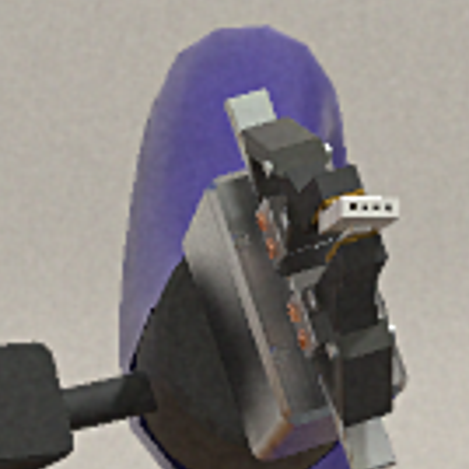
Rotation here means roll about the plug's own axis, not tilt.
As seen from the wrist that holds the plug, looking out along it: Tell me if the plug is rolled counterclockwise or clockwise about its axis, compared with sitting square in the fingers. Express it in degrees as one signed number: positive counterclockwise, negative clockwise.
17.6
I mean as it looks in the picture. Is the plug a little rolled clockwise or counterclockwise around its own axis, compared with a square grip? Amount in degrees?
Clockwise, 17.6°
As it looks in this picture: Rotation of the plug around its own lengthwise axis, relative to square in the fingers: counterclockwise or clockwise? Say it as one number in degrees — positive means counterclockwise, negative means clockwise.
-17.6
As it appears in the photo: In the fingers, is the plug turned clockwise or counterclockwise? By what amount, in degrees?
Clockwise, 17.6°
